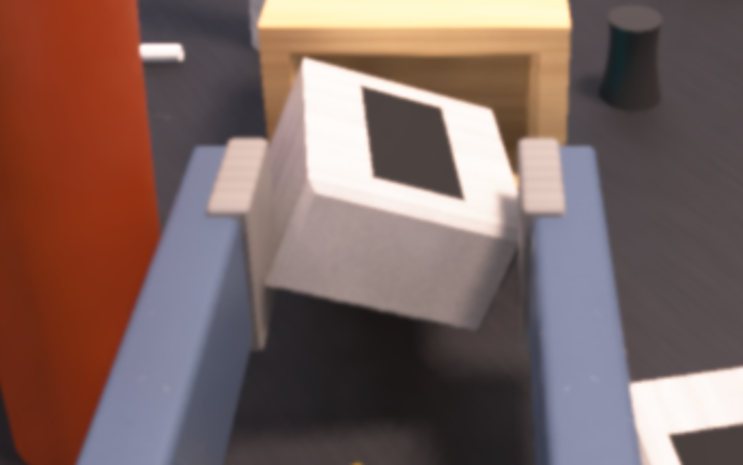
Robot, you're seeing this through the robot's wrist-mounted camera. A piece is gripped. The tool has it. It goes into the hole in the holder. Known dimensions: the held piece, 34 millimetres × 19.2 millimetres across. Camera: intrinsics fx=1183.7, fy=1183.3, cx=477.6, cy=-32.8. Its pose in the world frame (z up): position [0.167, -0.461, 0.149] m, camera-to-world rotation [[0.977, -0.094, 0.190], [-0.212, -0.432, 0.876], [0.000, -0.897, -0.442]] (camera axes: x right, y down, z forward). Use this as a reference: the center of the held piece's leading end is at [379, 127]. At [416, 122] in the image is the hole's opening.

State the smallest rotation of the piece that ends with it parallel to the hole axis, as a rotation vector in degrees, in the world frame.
[2, 0, -9]
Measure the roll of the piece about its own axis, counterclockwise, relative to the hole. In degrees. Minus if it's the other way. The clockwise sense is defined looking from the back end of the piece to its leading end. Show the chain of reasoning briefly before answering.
Across its leading end, its midline runs from [292, 104] to [462, 149]
Matched to the hole, that would run from [287, 135] to [468, 120]
So it's rolled about 22° clockwise
Answer: -22
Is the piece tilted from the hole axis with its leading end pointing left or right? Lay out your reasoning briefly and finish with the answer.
Leading end at [379, 127]
30 mm back along its center line: [394, 232]
If it were straight, that would be at [364, 240]
The difference has a component of 29.8 px right
At about 6.67 px/mm, that's 29.8 / 6.67 = 4.5 mm
Its back end leans asin(4.5 / 30) = 9° that way, so its leading end points left
Answer: left
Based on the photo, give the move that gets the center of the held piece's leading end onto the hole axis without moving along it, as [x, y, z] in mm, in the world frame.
[6.1, -1.3, -1.5]
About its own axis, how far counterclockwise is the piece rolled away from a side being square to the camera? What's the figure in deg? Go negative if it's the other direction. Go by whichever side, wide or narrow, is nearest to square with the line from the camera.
-28
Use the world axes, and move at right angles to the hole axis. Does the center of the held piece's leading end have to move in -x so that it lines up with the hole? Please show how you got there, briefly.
Move right ≈ 6.4 mm, along [0.97, -0.21, -0.12]
Move away from the camera ≈ 0.8 mm, along [-0.12, 0.03, -0.99]
x: 6.4 × 0.97 + 0.8 × -0.12 = 6.1 mm
Answer: no
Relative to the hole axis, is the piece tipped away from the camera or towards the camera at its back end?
towards
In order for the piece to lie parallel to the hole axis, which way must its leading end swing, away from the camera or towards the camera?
towards
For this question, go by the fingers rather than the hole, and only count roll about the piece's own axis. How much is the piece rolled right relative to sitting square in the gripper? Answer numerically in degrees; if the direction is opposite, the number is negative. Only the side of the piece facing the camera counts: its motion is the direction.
+22
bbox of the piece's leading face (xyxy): [276, 63, 479, 187]
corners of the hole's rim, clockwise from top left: [298, 60], [531, 60], [528, 180], [308, 180]
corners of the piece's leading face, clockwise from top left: [308, 63], [479, 110], [445, 187], [276, 145]
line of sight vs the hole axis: 34°
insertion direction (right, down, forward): [0.00, -0.44, 0.90]
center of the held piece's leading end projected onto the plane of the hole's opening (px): [380, 114]
